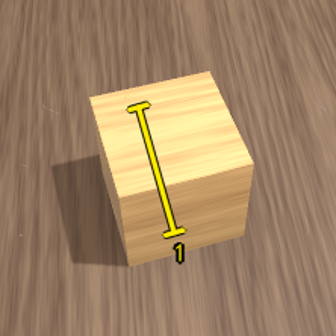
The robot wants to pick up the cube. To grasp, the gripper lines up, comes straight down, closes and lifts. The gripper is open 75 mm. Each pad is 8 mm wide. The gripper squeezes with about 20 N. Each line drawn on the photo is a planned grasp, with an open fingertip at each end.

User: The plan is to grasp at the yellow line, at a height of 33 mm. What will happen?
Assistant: It's held firmly, and lifts cleanly.
